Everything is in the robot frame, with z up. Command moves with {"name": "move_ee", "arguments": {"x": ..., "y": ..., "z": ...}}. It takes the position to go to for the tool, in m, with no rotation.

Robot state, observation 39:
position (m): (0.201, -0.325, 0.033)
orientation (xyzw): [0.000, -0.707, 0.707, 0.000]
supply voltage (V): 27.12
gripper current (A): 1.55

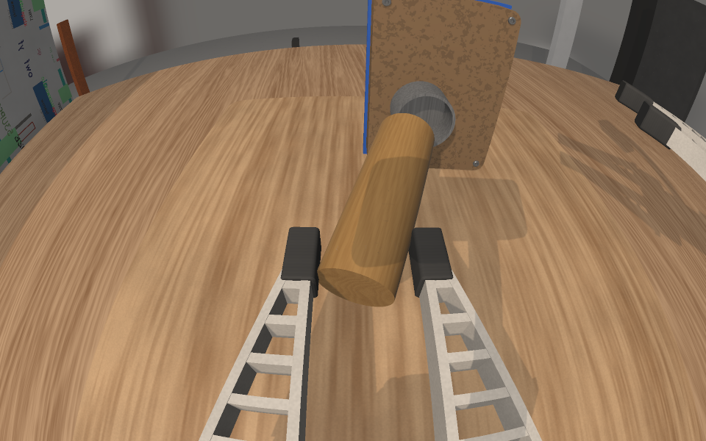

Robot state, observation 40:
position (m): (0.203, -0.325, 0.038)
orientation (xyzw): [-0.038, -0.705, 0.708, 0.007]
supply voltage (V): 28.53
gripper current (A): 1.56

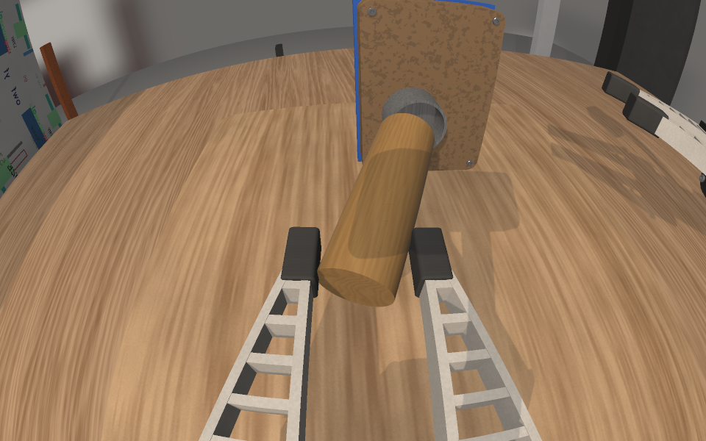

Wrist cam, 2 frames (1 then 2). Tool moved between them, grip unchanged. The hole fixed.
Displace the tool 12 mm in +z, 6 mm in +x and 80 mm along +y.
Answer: {"name": "move_ee", "arguments": {"x": 0.209, "y": -0.245, "z": 0.050}}
